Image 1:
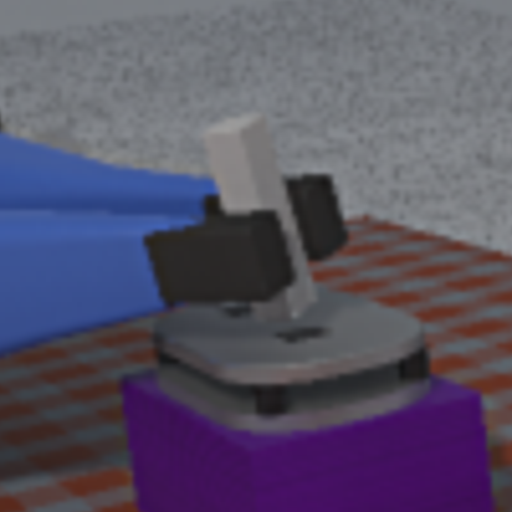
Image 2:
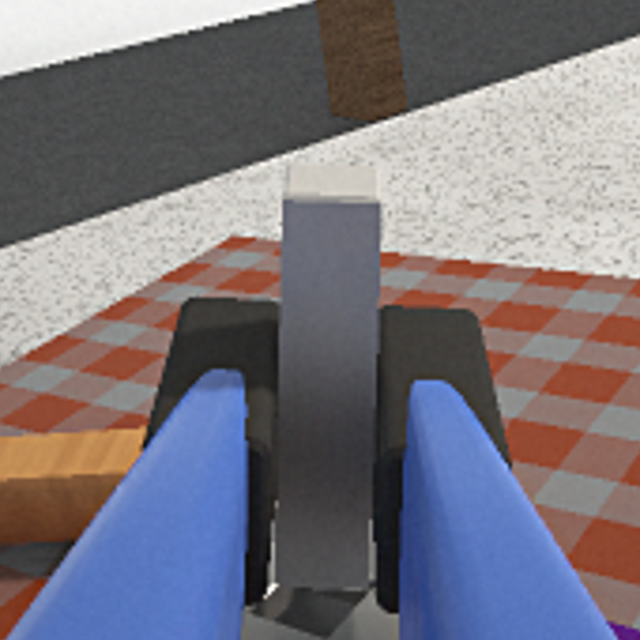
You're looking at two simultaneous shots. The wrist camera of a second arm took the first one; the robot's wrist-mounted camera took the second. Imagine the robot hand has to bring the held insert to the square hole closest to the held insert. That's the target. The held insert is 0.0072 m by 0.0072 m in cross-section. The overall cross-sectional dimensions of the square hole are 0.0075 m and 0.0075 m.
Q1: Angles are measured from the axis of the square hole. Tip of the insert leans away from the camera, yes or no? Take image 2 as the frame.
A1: Yes

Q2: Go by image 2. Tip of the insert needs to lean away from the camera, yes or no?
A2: No

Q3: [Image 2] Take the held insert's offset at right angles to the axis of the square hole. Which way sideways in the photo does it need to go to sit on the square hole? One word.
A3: left

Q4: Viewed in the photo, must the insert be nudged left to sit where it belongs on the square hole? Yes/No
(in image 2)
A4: Yes

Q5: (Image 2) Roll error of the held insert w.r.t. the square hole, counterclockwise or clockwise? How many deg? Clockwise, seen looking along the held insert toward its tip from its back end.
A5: Counterclockwise, 31.6°

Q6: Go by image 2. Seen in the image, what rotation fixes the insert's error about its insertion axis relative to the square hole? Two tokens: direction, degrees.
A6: clockwise 31.6

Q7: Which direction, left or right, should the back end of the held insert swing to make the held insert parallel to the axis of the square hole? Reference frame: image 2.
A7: Left

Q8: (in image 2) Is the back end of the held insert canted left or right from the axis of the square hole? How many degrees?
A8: Right, 8.4°

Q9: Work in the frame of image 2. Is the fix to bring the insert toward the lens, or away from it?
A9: Away from the lens, 1.8 mm.

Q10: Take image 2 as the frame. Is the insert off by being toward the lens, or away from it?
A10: Toward the lens, 1.8 mm.
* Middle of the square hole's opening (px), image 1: [303, 333]
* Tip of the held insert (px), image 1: [287, 311]
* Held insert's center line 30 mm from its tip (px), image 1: [235, 132]
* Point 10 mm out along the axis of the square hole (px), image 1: [295, 271]
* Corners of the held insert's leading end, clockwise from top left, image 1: [256, 321], [280, 303], [317, 301], [293, 319]
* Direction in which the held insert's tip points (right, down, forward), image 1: [0.26, 0.94, 0.24]
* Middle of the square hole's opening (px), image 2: [312, 596]
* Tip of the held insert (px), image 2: [322, 560]
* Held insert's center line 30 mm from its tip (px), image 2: [332, 198]
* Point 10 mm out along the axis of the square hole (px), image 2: [296, 477]
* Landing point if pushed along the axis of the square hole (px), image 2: [328, 607]
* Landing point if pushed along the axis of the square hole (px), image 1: [290, 335]
